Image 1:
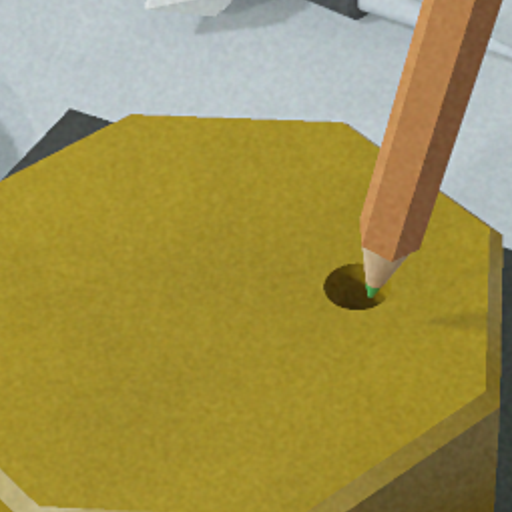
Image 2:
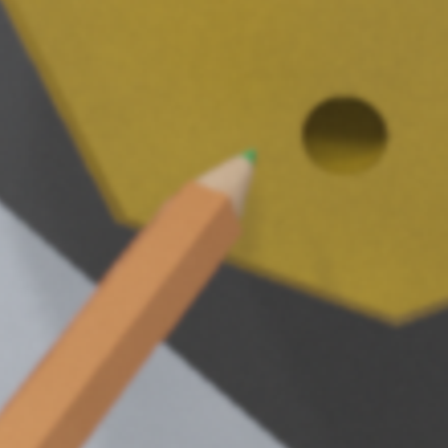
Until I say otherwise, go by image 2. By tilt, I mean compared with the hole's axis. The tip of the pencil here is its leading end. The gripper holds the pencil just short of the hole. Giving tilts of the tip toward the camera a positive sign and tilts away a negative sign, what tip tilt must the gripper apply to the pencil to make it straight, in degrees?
-8.4°
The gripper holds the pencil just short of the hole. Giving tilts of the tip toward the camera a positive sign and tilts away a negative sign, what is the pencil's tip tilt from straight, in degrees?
+8.4°
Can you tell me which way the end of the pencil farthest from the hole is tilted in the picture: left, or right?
Left
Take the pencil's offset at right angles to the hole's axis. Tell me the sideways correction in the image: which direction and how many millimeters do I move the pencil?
Right, 8 mm
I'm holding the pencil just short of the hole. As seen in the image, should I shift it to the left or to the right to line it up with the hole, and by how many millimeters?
To the right, 8 mm
